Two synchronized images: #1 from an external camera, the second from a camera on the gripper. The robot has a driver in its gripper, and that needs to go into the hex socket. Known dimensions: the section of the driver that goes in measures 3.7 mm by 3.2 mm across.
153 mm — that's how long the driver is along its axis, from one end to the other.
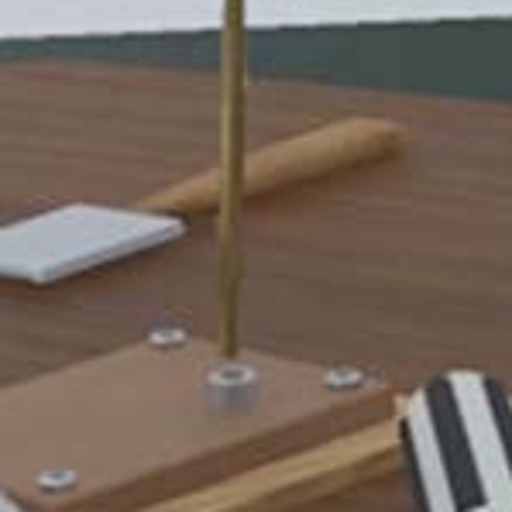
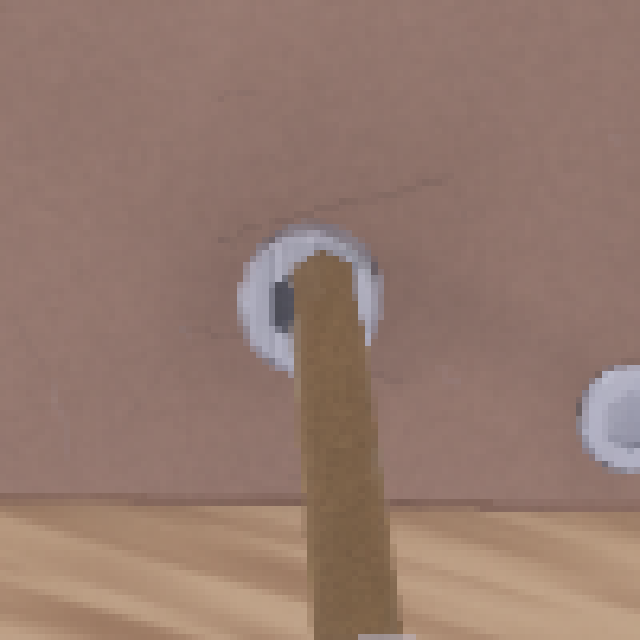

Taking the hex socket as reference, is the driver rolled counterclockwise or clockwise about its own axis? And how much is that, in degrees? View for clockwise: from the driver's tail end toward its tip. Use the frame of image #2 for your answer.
counterclockwise, 4°

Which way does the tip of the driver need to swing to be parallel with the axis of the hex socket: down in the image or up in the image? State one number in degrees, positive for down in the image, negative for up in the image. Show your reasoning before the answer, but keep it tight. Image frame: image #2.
Tip at (322, 282)
50 mm back along its center line: (353, 588)
If it were straight, that would be at (283, 450)
The difference has a component of 138.9 px down in the image
At about 23.67 px/mm, that's 138.9 / 23.67 = 5.9 mm
Its tail end leans asin(5.9 / 50) = 7° that way, so its tip points up in the image
Answer: 7

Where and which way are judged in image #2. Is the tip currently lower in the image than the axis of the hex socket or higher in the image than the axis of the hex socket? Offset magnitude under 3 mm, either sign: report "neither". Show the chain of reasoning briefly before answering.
Tip at (322, 282), hex socket at (308, 306)
Gap along the axis ≈ 2.5 mm
Pushed straight in, it lands at (324, 275)
Its miss has a component of 31.0 px up in the image
Scale that way ≈ 18.88 px/mm
Offset = 31.0 / 18.88 = 1.6 mm
Answer: neither

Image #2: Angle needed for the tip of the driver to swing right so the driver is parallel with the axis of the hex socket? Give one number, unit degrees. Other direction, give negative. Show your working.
Tip at (322, 282)
50 mm back along its center line: (353, 588)
If it were straight, that would be at (283, 450)
The difference has a component of 69.9 px right
At about 24.04 px/mm, that's 69.9 / 24.04 = 2.9 mm
Its tail end leans asin(2.9 / 50) = 3° that way, so its tip points left
Answer: 3
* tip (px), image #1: (228, 356)
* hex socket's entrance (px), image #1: (233, 374)
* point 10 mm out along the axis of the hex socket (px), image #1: (226, 314)
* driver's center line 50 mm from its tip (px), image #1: (233, 54)
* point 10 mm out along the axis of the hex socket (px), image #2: (301, 334)
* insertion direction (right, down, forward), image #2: [0.06, -0.27, 0.96]
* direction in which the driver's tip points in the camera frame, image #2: [0.00, -0.38, 0.93]
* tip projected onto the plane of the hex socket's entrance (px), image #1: (230, 371)

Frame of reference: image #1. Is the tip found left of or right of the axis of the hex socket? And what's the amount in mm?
left, 0.4 mm
